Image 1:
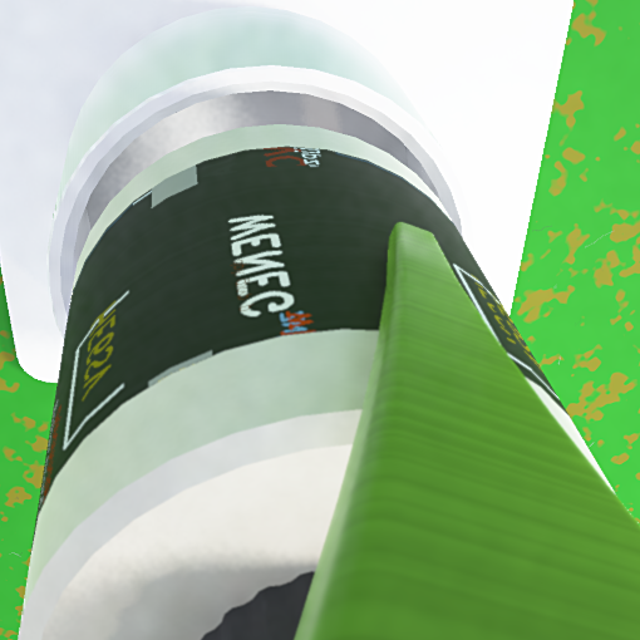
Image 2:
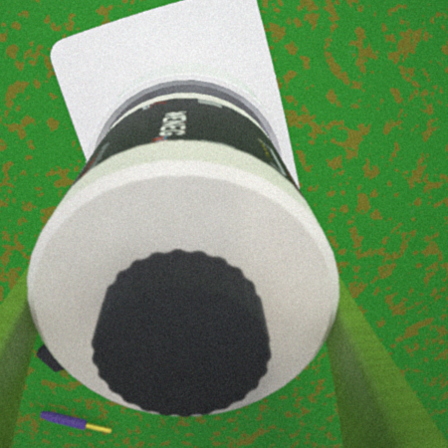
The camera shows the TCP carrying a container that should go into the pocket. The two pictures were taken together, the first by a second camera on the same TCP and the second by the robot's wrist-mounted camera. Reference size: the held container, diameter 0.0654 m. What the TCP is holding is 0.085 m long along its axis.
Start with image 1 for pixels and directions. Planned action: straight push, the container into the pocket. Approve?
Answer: Yes. It's lined up and straight, so guide it straight in.
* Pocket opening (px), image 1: x=267, y=286
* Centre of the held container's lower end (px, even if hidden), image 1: x=273, y=314
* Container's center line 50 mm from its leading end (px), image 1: x=314, y=520
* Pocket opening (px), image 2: x=187, y=176
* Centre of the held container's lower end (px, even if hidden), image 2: x=186, y=186
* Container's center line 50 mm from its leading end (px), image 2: x=184, y=260
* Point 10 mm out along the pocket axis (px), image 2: x=186, y=186
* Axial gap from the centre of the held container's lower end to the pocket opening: 9.7 mm
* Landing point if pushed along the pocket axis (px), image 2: x=186, y=176
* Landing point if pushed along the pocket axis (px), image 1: x=268, y=286
